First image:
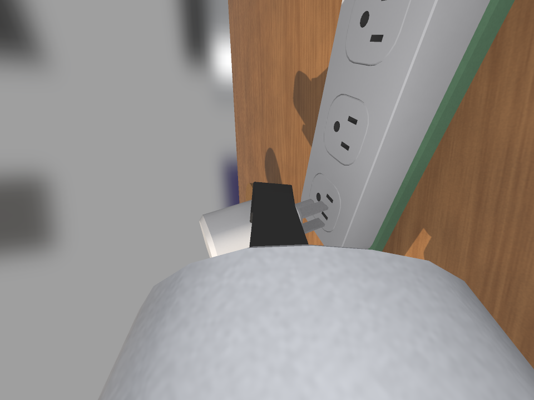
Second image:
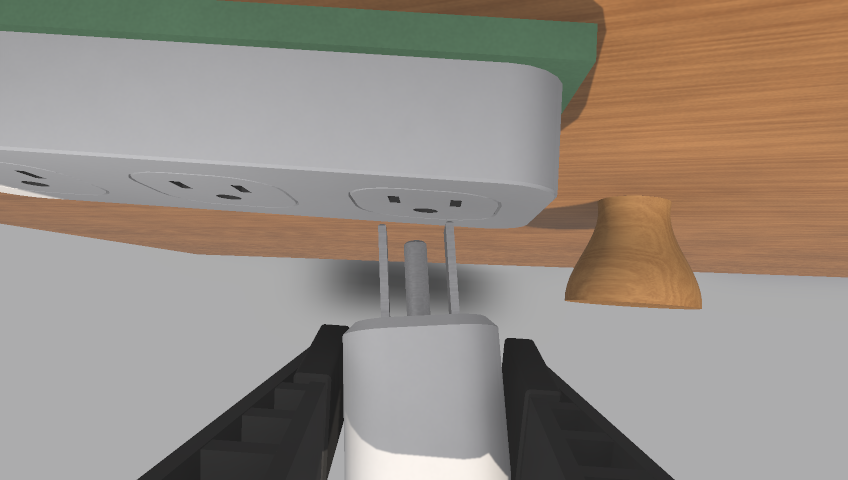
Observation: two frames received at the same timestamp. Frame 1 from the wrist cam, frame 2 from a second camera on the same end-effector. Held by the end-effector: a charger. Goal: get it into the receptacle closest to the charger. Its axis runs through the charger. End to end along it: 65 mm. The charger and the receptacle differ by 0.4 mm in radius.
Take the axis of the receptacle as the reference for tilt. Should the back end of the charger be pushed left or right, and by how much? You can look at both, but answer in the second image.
Left, 7°
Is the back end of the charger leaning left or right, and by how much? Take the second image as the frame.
Right, 7°
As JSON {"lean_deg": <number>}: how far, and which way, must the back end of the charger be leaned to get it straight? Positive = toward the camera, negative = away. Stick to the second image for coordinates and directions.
{"lean_deg": -9}
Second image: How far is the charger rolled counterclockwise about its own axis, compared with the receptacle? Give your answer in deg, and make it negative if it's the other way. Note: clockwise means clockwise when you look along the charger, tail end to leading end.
-2
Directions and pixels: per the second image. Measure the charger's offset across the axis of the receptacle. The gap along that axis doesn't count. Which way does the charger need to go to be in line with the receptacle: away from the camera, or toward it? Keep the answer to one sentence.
It needs to go away from the camera.
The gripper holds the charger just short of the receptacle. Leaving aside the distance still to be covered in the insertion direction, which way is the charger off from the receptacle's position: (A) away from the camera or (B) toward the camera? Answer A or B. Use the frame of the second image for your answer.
B
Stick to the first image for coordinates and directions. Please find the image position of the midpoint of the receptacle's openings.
(322, 202)
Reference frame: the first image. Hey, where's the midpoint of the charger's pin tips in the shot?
(318, 208)
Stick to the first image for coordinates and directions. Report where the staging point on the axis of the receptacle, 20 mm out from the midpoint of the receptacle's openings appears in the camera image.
(292, 205)
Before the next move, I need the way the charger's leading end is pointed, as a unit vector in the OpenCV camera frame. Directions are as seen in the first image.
[0.90, -0.28, 0.33]
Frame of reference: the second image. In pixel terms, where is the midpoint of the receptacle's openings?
(425, 205)
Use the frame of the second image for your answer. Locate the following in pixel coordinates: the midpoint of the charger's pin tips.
(415, 234)
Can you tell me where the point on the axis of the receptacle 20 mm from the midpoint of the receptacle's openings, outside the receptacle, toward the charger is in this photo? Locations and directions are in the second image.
(418, 299)
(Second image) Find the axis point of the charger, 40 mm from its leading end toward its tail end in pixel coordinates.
(425, 443)
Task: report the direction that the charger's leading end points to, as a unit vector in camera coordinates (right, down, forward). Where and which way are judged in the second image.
[-0.05, -0.96, 0.28]
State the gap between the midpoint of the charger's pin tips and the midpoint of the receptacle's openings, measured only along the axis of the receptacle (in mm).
7 mm
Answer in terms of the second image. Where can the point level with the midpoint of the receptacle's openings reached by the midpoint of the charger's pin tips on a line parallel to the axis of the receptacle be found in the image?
(417, 199)
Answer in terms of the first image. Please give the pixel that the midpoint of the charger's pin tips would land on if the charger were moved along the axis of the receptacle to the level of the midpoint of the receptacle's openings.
(329, 206)
